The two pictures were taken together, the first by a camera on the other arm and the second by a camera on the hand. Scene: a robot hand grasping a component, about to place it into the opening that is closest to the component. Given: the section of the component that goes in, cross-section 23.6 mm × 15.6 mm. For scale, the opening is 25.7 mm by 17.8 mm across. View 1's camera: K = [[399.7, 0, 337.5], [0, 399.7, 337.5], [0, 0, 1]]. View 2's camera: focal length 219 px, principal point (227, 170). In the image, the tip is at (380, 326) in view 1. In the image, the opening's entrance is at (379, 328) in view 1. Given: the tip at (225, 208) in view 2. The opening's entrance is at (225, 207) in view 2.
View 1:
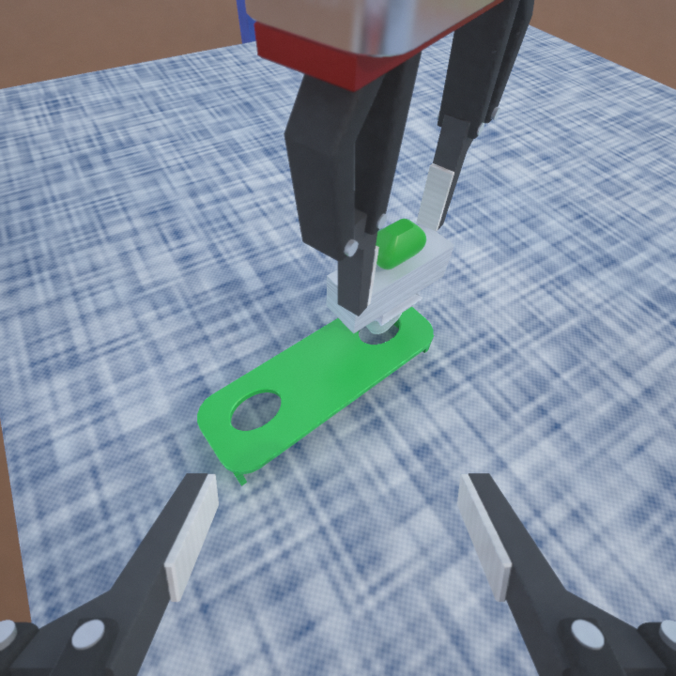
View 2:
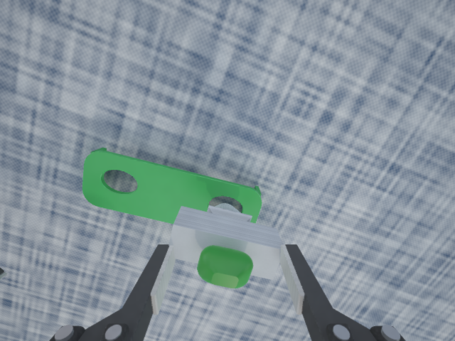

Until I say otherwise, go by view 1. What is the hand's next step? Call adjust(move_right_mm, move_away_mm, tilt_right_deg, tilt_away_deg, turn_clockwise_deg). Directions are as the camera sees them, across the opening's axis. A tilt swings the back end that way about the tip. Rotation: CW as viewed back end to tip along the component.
adjust(-0.1, -0.2, 0, 0, 0)

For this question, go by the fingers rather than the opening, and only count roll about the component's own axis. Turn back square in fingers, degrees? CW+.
-15°
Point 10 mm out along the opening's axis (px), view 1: (381, 316)
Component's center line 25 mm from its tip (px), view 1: (386, 295)
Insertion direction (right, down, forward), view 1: [-0.03, 0.58, 0.82]
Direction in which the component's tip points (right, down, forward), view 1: [-0.03, 0.58, 0.82]
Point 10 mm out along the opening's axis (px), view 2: (225, 214)
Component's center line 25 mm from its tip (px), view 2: (225, 228)
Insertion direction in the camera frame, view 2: [0.00, -0.31, 0.95]
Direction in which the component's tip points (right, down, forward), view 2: [0.00, -0.31, 0.95]
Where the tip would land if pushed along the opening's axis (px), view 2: (225, 207)
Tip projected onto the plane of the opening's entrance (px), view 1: (379, 327)
